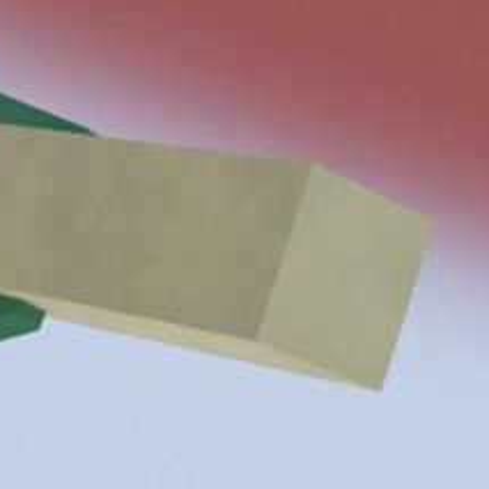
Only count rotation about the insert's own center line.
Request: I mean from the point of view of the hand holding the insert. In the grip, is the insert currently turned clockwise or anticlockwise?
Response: Clockwise
